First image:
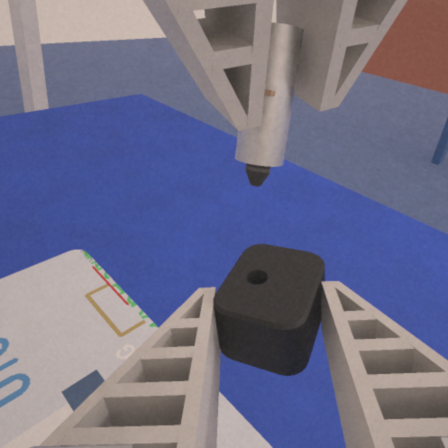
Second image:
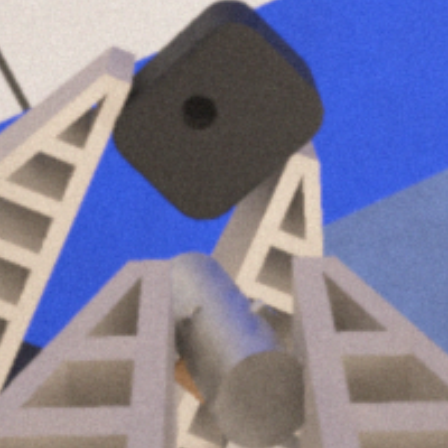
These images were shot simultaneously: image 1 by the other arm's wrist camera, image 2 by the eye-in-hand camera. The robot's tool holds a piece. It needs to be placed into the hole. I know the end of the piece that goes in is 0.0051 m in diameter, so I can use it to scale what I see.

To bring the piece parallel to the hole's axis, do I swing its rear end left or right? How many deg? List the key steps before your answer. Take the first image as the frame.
Tip at (255, 185)
30 mm back along its center line: (276, 34)
If it were straight, that would be at (243, 32)
The difference has a component of 34.8 px right
At about 5.48 px/mm, that's 34.8 / 5.48 = 6.4 mm
Its rear end leans asin(6.4 / 30) = 12° that way, so its tip points left
Final answer: Left, 12°
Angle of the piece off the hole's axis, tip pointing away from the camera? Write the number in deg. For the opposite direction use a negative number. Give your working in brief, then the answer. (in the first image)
If it were straight, the piece would be seen about 63° from end-on
It's seen about 77° from end-on
Its rear end leans 77 - 63 = 14° away from the camera, so its tip points towards the camera
Final answer: -14
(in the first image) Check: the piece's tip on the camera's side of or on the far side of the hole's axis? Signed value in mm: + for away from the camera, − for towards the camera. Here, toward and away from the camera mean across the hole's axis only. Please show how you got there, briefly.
The first image: tip at (255, 185), hole at (257, 277)
The second image: tip at (178, 275), hole at (198, 112)
Let g be the gap along the axis, d the offset away from the first image's camera, and s the offset to the right in the first image
s ≈ 1.4 mm
In the first image it looks 18.5 mm out along the axis: 0.77 g + 0.64 d - 0.01 s = 18.5
In the second image it looks 20.5 mm out along the axis: 0.36 g - 0.86 d + 0.36 s = 20.5
Solving: g = 32.2 mm, d = -9.8 mm
Final answer: -9.8
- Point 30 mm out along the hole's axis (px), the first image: (248, 175)
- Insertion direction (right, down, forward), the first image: [0.10, 0.90, 0.42]
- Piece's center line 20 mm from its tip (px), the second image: (228, 347)
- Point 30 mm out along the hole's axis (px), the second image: (198, 197)
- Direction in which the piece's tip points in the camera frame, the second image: [-0.24, -0.08, 0.97]
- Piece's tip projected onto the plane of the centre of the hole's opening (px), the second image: (182, 169)
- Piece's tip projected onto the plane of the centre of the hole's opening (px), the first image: (264, 303)
